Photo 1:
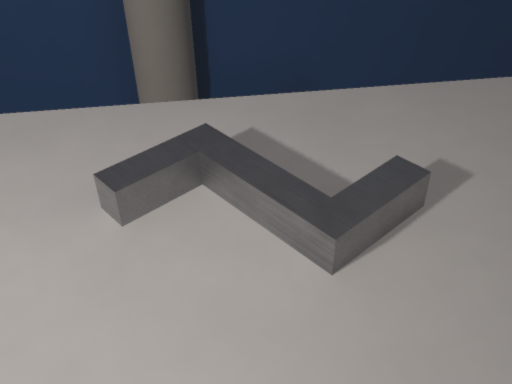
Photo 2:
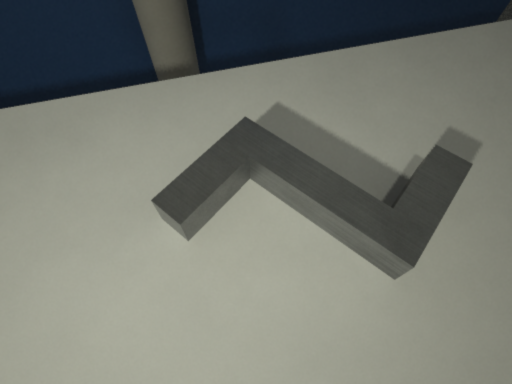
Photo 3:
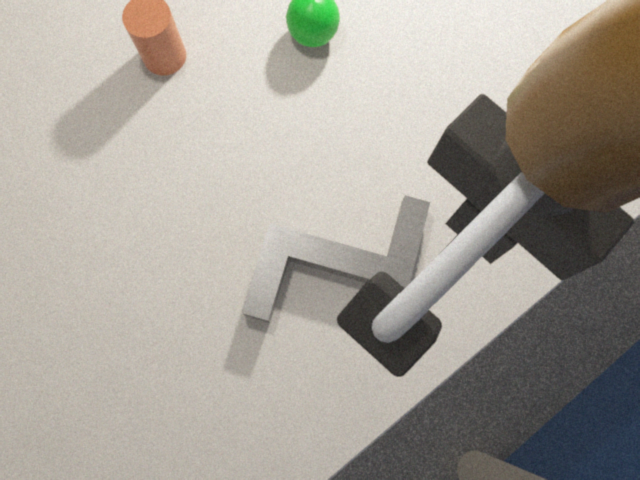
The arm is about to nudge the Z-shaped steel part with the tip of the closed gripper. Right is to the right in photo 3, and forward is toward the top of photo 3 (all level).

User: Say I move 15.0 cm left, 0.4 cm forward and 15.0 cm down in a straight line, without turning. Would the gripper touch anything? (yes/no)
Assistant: yes
